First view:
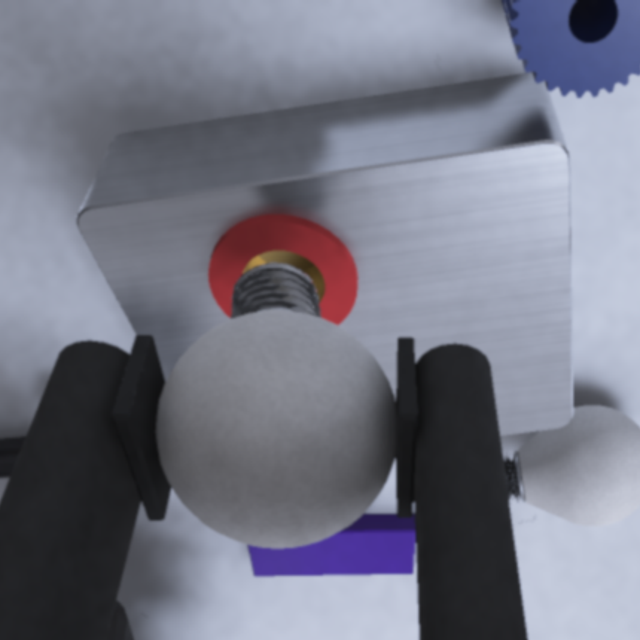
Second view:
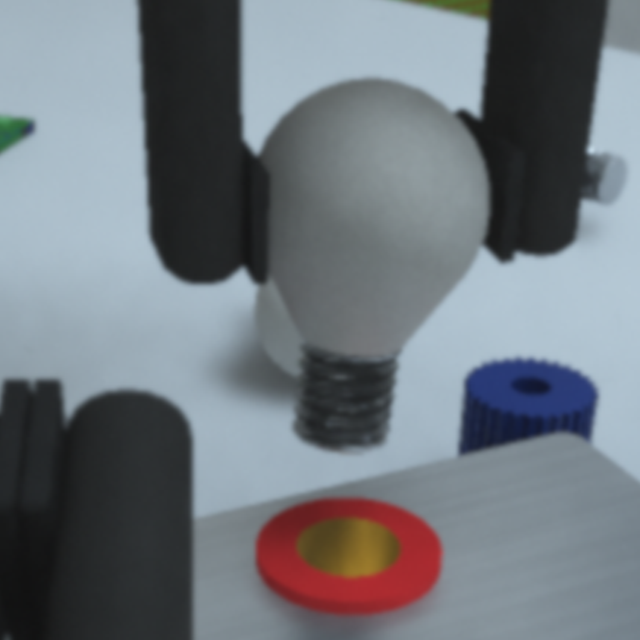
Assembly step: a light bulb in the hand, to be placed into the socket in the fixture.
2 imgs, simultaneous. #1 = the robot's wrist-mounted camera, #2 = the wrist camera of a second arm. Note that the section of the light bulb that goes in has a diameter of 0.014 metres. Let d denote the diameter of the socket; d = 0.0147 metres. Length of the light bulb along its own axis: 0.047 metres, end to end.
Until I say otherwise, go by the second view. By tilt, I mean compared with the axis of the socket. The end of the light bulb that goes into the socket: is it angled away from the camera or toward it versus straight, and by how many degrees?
Toward the camera, 8°

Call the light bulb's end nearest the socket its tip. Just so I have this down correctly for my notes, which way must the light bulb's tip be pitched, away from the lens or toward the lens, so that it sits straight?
Away

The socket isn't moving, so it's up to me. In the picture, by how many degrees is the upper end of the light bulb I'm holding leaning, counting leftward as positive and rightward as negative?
-5°

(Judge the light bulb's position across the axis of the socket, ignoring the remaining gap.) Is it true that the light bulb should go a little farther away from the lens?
No

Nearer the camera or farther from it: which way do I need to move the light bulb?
Nearer the camera.

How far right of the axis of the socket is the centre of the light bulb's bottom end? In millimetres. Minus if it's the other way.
-2

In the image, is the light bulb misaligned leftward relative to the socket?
Yes
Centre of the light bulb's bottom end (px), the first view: (275, 298)
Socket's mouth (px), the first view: (283, 285)
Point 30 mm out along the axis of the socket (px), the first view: (268, 405)
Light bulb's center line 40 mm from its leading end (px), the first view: (283, 471)
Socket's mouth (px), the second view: (348, 546)
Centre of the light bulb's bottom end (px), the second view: (339, 435)
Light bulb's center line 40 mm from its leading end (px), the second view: (376, 141)
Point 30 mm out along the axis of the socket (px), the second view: (357, 351)
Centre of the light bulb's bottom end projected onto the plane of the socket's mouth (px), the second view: (336, 517)
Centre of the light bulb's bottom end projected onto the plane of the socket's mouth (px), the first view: (282, 249)

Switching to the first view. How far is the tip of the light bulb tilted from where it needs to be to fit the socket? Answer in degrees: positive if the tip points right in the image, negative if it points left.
-5°

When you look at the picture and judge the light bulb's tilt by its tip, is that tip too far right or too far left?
The tip is too far left.
